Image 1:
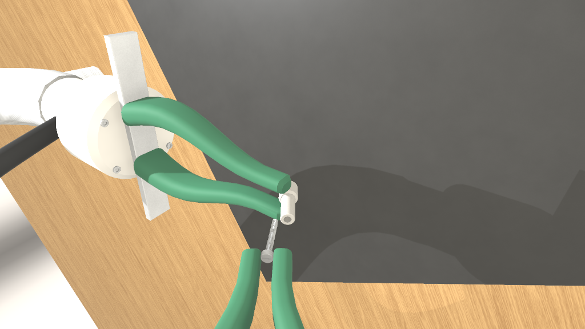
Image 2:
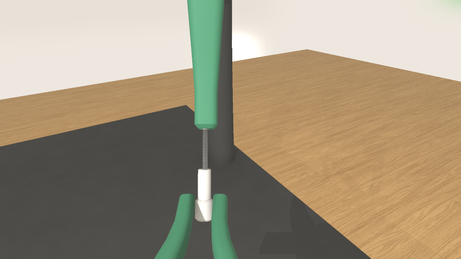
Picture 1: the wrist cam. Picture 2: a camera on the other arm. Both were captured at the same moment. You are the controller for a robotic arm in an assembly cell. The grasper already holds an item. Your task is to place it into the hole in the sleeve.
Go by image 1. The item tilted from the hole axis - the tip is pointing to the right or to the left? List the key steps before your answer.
Tip at [275, 221]
20 mm back along its center line: [268, 250]
If it were straight, that would be at [273, 250]
The difference has a component of 4.5 px to the left
At about 2.29 px/mm, that's 4.5 / 2.29 = 2.0 mm
Its rear end leans asin(2.0 / 20) = 6° that way, so its tip points to the right
Final answer: Right

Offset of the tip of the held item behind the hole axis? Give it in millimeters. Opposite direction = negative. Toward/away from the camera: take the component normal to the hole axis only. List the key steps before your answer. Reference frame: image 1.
Image 1: tip at [275, 221], hole at [287, 219]
Image 2: tip at [205, 169], hole at [204, 169]
Let g be the gap along the axis, d the offset away from image 1's camera, and s the offset to the right in image 1
s ≈ -5.9 mm
In image 1 it looks 0.8 mm out along the axis: 0.64 g + 0.77 d + 0.02 s = 0.8
In image 2 it looks -0.3 mm out along the axis: 1.0 g - 0.01 d + 0.1 s = -0.3
Solving: g = 0.3 mm, d = 0.9 mm
Final answer: 0.9

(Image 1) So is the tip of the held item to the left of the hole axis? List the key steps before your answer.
Tip at [275, 221], hole at [287, 219]
Gap along the axis ≈ 0.3 mm
Pushed straight in, it lands at [275, 220]
Its miss has a component of 12.1 px to the left
Scale that way ≈ 2.06 px/mm
Offset = 12.1 / 2.06 = 5.9 mm
Final answer: Yes

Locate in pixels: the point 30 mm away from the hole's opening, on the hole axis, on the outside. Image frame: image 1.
[286, 266]

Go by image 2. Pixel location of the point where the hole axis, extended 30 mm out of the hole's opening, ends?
[204, 115]

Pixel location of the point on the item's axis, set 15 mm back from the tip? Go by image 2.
[205, 141]

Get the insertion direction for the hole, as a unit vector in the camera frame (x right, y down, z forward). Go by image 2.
[0.00, 1.00, -0.04]

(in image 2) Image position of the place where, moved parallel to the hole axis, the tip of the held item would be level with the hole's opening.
[205, 170]

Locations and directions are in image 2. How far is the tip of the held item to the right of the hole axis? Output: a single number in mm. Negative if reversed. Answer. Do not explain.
0.3
